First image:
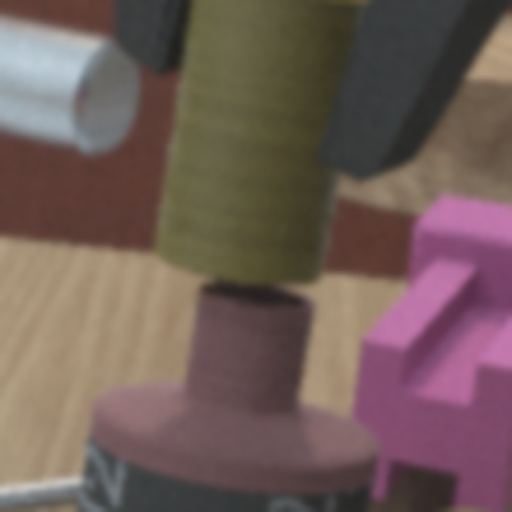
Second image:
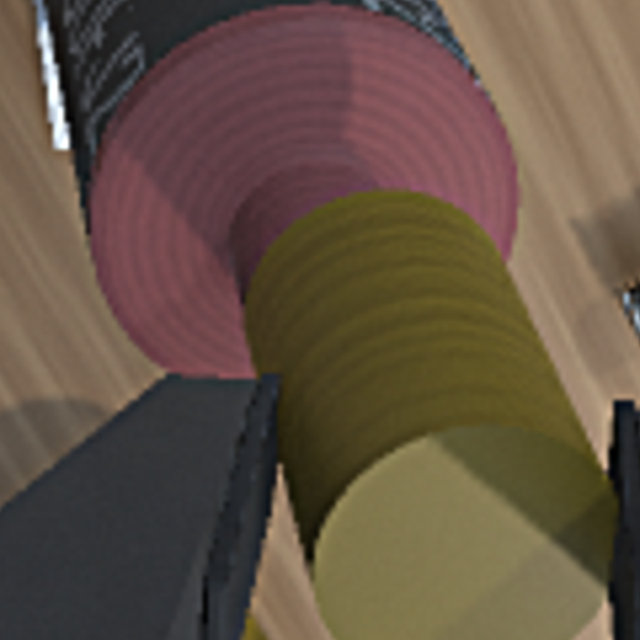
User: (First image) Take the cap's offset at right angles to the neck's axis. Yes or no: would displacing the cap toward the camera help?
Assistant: No
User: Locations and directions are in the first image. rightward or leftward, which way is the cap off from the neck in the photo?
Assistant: leftward
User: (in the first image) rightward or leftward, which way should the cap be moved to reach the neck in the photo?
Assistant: rightward
